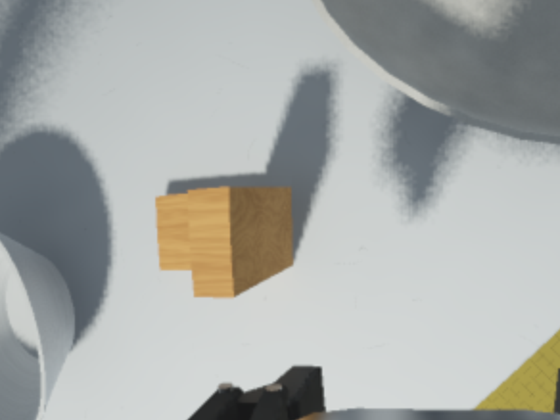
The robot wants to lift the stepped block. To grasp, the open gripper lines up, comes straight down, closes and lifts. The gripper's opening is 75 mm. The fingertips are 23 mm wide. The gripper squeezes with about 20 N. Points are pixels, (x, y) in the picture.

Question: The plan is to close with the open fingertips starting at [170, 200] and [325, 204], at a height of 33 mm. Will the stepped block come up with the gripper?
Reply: Yes.
